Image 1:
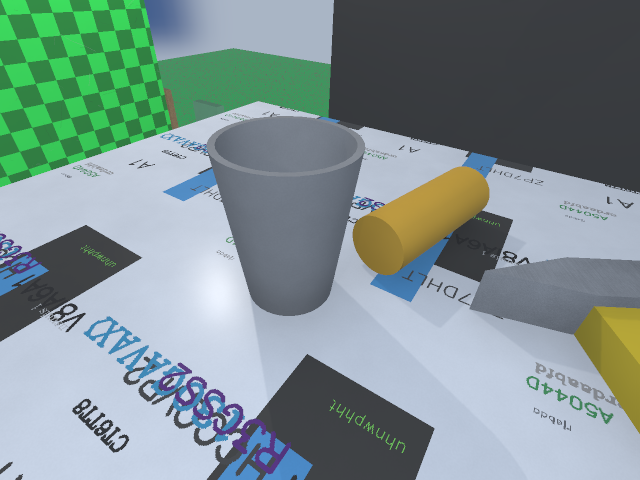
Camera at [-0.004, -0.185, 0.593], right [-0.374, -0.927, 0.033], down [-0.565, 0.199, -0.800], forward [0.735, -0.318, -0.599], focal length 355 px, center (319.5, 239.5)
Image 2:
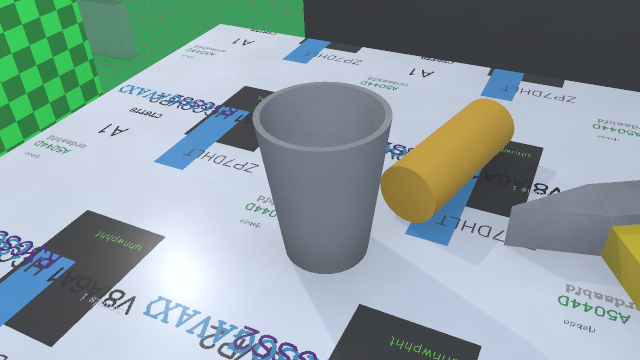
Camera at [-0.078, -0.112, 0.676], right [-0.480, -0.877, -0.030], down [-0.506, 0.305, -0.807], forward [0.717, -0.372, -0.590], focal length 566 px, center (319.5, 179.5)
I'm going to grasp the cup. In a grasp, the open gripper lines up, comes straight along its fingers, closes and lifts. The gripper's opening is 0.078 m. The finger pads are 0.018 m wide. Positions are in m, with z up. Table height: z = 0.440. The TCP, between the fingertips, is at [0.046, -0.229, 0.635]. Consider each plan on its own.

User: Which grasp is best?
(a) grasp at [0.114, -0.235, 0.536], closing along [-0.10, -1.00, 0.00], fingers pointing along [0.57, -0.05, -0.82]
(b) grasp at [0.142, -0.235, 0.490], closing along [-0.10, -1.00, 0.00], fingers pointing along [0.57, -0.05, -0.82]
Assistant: (b)

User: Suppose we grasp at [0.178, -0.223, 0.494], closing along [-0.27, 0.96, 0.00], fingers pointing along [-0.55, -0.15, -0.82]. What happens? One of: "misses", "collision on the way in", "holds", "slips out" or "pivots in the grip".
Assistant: slips out

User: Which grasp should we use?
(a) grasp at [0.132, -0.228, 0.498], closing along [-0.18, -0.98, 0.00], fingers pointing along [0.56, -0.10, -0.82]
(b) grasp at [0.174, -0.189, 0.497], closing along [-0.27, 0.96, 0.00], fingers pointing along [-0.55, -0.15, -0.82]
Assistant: (a)

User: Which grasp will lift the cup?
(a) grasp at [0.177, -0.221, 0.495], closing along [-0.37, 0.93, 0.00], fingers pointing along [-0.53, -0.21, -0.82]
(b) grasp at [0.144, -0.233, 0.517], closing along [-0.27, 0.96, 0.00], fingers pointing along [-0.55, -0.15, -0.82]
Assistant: (b)

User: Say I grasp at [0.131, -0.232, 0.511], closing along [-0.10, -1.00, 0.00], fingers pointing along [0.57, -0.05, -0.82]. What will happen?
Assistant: It's held firmly, and lifts cleanly.

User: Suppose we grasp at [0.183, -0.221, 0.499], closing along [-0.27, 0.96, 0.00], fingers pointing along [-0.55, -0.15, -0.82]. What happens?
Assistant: A finger catches its edge, and pushes it aside.

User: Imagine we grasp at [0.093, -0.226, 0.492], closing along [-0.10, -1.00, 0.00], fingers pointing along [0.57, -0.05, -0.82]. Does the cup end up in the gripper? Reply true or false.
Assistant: false

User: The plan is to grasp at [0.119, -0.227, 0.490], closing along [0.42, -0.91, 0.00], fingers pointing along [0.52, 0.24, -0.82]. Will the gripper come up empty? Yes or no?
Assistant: Yes
